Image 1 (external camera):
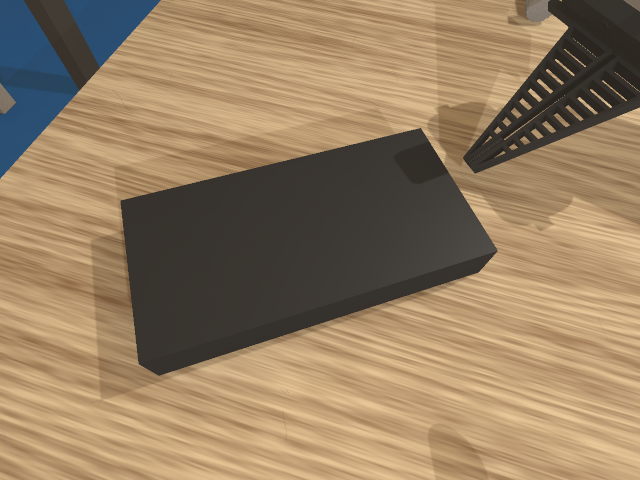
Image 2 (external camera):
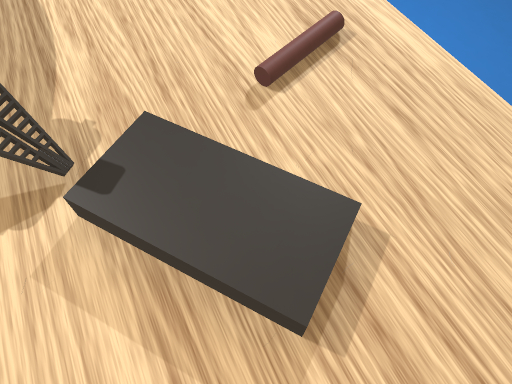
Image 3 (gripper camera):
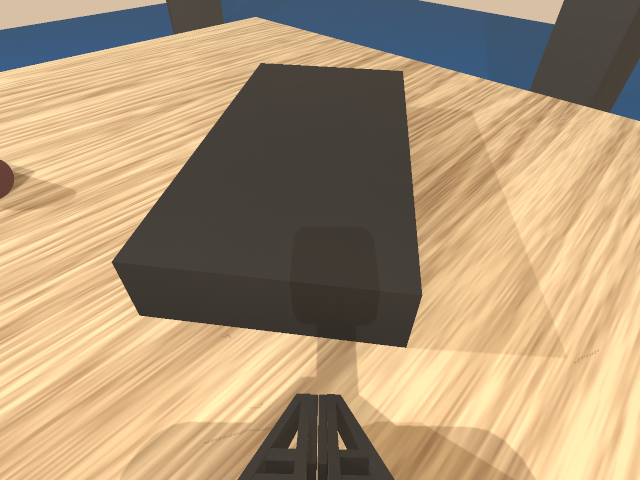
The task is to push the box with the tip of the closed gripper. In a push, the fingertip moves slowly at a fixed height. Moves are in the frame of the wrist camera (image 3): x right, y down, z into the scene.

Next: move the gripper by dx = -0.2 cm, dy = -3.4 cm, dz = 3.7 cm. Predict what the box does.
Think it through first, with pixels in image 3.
The push goes from (318, 405) to (314, 282).
In image 3, it goes mostly up.
The center of mass is at (309, 157). Projected to the push's height, it's at (309, 164).
The push's line passes through the center of mass.
Pushing up, through the center of mass, slides it with almost no turn.
Answer: It slides along with almost no turn.
